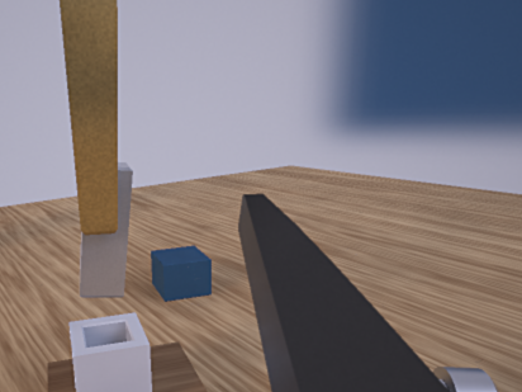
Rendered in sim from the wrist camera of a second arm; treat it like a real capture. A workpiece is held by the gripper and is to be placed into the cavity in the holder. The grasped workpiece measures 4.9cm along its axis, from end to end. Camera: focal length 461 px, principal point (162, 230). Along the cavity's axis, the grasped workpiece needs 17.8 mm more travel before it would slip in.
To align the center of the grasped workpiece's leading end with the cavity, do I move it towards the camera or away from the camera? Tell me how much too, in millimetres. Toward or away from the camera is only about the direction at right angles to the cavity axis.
1.3 mm towards
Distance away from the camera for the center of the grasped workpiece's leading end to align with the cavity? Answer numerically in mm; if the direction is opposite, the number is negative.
-1.3
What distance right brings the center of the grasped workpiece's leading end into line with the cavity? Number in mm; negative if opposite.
1.2
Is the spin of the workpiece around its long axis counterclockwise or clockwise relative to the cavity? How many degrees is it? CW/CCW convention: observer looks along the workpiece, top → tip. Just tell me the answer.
4 degrees clockwise
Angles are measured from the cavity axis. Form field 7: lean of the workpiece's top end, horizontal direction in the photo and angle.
Right, 7°
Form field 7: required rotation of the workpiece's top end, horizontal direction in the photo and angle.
Left, 7°
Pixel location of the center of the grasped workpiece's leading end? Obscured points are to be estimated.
(100, 290)
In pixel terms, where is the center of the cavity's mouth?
(107, 332)
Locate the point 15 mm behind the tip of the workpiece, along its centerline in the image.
(102, 253)
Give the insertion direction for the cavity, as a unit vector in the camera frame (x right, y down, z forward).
[0.04, 0.96, 0.27]
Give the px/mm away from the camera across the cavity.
1.2
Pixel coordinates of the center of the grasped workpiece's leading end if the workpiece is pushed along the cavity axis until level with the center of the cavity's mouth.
(103, 331)
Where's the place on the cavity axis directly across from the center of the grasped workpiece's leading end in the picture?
(103, 291)
